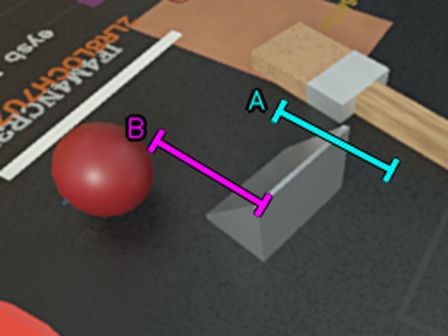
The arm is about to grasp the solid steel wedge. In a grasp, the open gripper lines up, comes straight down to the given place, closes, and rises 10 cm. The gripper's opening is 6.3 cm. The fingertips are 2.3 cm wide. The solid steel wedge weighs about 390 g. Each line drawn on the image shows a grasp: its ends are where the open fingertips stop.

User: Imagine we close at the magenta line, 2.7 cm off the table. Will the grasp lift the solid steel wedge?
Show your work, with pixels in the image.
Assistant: Open fingertips: [156, 140] and [263, 204]
Way in: a finger hits the solid steel wedge at [289, 175].
Answer: No
